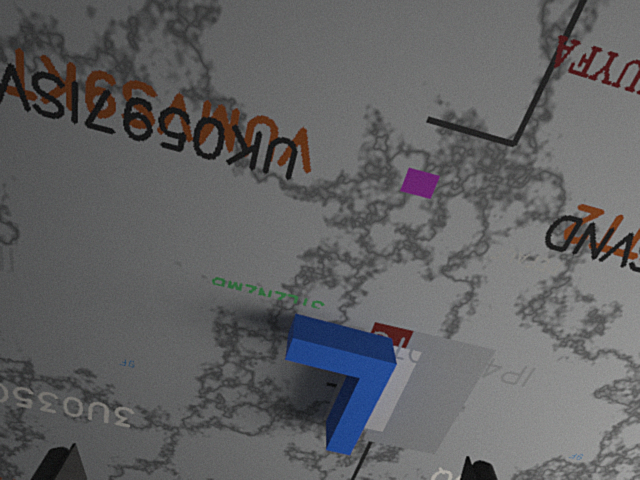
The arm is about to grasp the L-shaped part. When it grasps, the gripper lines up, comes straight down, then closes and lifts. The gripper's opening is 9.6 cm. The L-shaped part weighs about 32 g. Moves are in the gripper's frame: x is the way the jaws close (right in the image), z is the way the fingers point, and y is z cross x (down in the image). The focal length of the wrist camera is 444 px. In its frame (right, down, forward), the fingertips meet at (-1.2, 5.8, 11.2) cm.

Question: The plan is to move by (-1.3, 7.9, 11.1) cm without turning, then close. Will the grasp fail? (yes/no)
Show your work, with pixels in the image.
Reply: Open fingertips: (187, 373) and (359, 379)
Their height above the table: 1.1 cm
Way in: a finger hits the L-shaped part at (362, 383).
Answer: yes
